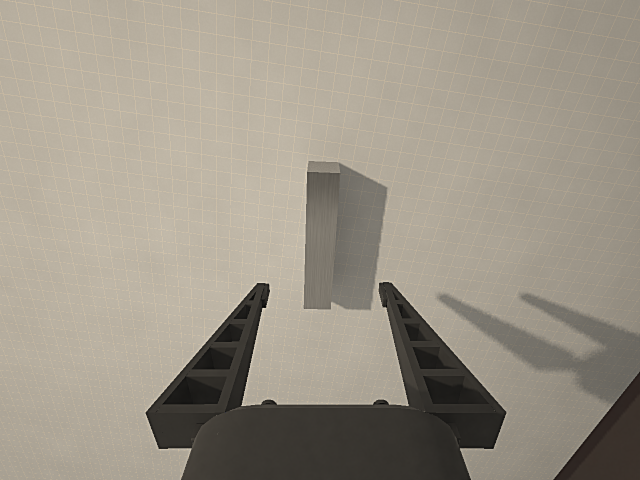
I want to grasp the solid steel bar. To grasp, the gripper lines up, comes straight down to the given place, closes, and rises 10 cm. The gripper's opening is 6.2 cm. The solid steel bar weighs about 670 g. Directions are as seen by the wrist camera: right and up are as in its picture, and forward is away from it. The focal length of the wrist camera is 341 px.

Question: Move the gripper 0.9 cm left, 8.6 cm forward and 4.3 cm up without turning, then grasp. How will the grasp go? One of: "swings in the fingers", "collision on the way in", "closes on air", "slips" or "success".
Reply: success

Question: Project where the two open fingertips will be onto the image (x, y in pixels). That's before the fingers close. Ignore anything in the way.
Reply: (274, 220) and (350, 220)
